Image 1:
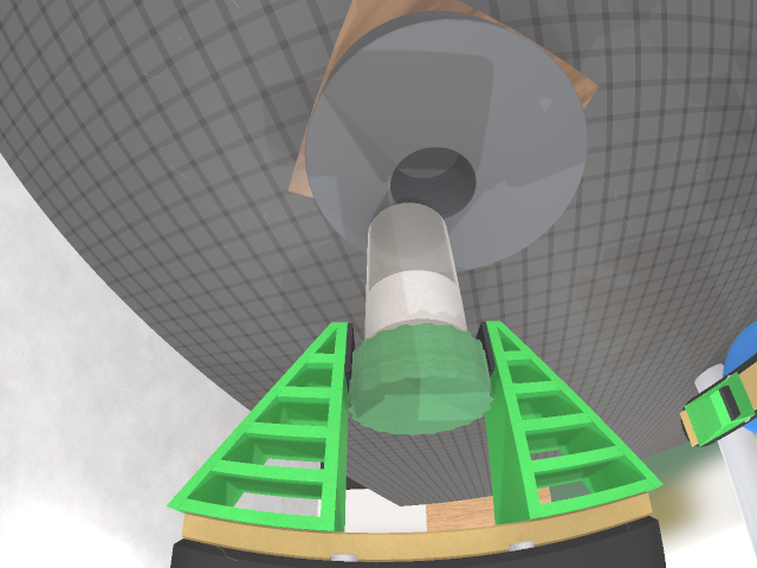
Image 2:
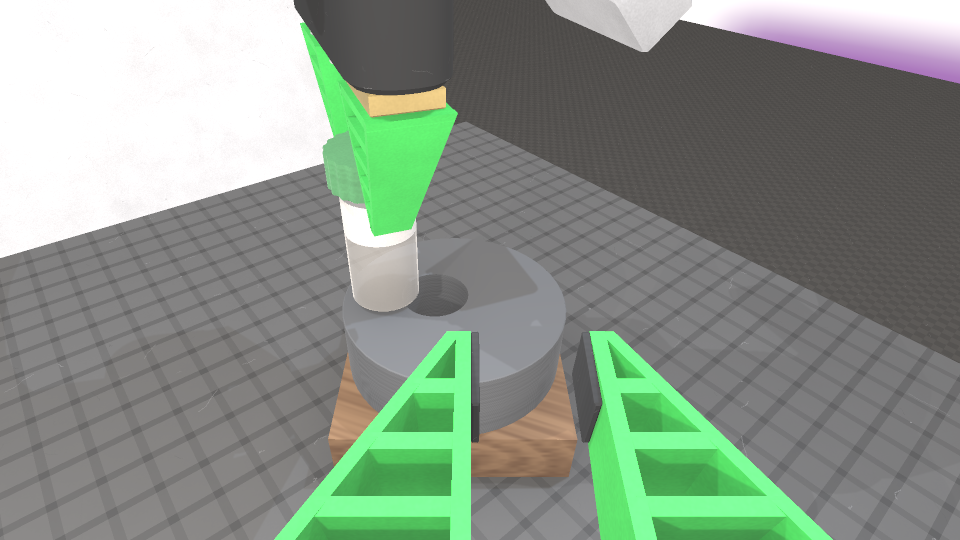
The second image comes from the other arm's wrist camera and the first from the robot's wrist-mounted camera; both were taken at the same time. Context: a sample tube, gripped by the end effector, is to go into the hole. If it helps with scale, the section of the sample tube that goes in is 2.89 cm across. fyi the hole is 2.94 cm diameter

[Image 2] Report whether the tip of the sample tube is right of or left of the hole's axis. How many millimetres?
21.4 mm left
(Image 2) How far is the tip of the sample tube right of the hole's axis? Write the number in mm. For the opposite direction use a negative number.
-21.4
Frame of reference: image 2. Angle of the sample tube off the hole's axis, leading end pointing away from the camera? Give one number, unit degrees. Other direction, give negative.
0
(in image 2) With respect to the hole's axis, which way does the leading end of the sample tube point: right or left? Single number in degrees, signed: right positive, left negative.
0
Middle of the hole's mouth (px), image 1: (433, 185)
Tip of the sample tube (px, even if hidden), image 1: (407, 233)
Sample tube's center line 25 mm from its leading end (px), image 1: (411, 283)
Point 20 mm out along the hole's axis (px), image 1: (441, 221)
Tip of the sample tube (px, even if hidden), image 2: (386, 291)
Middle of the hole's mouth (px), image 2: (435, 294)
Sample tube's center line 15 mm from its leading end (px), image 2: (383, 264)
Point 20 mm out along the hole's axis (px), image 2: (434, 257)
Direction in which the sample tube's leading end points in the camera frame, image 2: [-0.02, 0.79, 0.61]
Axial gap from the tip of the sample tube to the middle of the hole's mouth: 1.2 mm
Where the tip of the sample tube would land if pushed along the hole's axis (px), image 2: (386, 293)
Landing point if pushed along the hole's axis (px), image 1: (407, 231)
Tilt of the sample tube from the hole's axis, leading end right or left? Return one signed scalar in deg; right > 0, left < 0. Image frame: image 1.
0
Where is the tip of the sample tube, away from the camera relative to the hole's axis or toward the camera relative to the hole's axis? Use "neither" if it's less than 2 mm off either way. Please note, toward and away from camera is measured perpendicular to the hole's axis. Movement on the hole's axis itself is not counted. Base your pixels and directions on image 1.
Away
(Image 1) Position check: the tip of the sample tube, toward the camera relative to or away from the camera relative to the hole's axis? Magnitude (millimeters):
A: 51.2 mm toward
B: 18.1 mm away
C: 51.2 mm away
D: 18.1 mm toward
B
